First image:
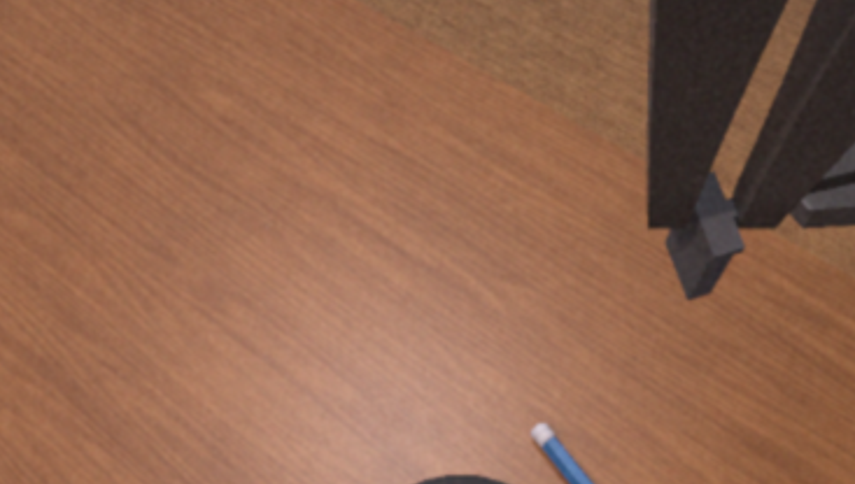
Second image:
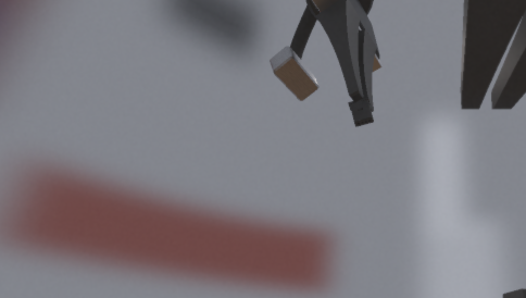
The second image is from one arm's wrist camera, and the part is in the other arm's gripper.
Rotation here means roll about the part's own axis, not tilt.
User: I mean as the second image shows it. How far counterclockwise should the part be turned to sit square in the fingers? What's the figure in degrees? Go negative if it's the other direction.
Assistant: +18
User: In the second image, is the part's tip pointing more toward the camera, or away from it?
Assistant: Toward
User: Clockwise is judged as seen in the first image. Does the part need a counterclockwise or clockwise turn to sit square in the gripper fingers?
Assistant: Clockwise
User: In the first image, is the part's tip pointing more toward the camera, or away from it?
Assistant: Away
